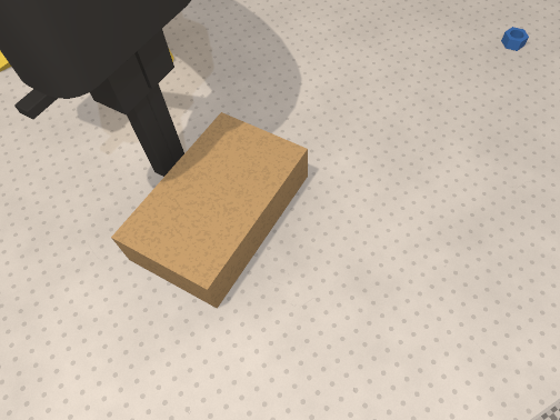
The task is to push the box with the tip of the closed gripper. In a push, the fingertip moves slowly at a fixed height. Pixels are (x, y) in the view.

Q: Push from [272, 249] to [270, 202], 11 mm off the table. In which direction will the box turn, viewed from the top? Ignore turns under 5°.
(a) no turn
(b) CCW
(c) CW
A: b
